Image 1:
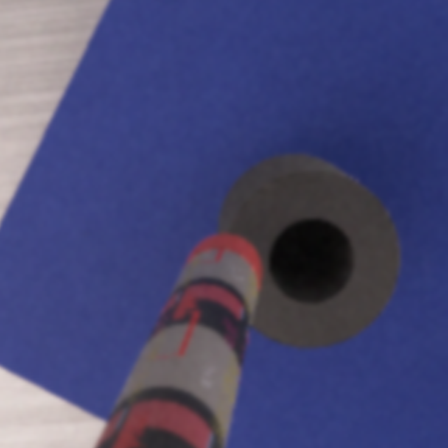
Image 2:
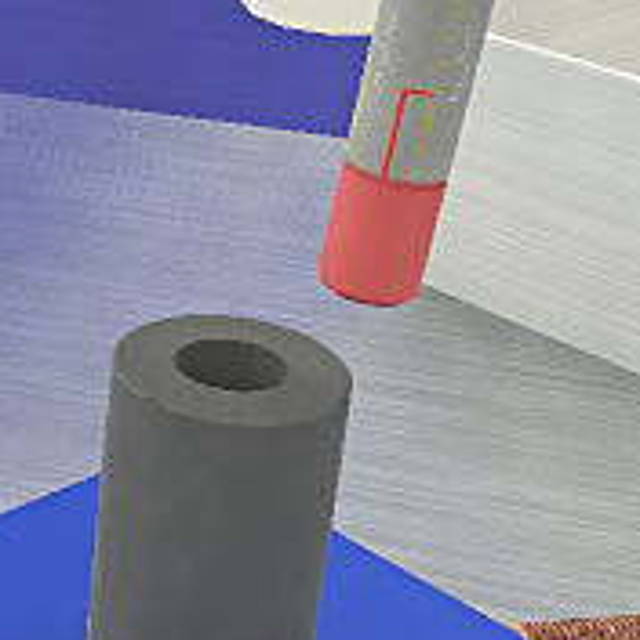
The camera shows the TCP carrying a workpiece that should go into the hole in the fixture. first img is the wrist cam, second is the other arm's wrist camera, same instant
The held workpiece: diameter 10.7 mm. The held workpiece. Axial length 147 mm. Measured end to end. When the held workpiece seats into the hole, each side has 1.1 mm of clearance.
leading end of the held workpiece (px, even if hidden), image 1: (224, 270)
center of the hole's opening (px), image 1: (311, 261)
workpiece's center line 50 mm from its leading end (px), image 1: (198, 345)
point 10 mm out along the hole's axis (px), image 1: (316, 269)
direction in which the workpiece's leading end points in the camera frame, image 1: [0.13, -0.31, 0.94]
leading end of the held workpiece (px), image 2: (365, 289)
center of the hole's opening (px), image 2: (231, 364)
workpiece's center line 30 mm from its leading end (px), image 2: (431, 23)
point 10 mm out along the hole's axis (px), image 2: (240, 284)
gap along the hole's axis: 12.5 mm
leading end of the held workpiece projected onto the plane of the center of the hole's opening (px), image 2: (350, 391)
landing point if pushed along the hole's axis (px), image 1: (222, 260)
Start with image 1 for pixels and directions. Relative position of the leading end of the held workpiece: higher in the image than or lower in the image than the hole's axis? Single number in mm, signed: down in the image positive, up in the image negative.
-0.1
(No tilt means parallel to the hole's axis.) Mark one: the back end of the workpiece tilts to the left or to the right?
left
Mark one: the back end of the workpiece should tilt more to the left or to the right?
right
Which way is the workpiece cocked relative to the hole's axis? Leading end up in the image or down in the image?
up
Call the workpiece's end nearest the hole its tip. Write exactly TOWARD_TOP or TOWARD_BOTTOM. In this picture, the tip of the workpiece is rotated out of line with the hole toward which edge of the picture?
TOWARD_TOP
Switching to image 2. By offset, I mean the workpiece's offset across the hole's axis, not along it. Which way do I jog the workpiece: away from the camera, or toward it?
away
